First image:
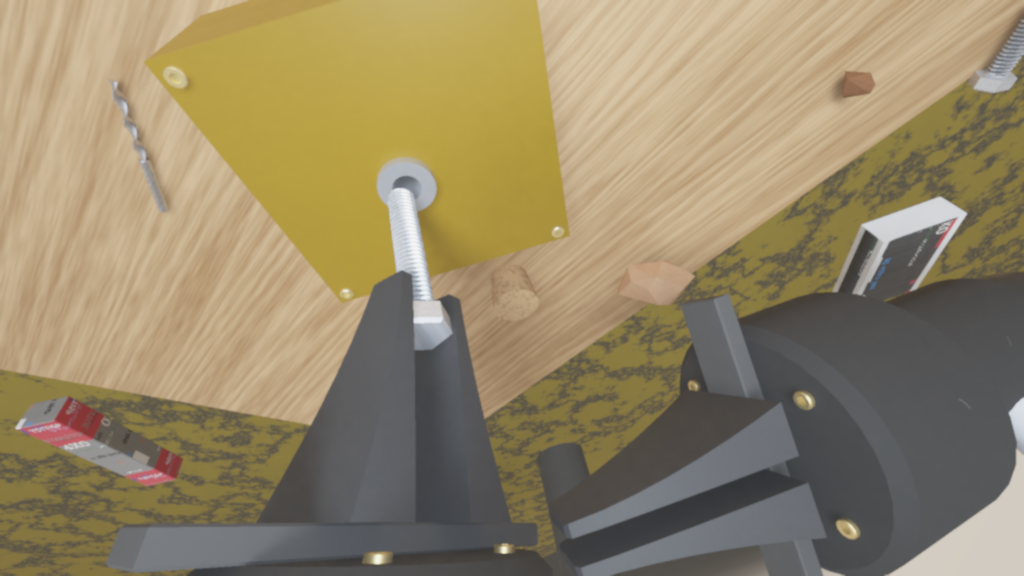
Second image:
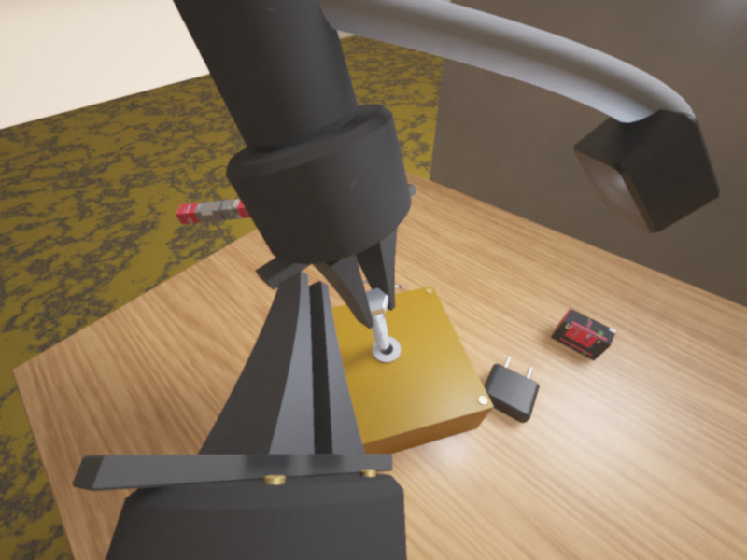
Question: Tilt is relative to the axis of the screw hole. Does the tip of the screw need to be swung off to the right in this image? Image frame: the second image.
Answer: No.
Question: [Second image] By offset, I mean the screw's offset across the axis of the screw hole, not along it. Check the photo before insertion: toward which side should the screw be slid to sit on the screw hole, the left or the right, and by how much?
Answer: The right, 2.8 mm
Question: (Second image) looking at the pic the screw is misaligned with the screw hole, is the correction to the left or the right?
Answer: to the right
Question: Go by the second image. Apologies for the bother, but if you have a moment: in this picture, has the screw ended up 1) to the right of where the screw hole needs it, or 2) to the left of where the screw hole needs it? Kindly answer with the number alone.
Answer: 2
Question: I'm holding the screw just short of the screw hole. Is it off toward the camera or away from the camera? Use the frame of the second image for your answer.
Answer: It's off away from the camera.
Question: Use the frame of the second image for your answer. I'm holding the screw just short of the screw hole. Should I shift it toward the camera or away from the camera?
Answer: I should shift it toward the camera.
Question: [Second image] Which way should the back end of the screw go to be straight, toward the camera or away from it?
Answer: Away from the camera, by 4°.
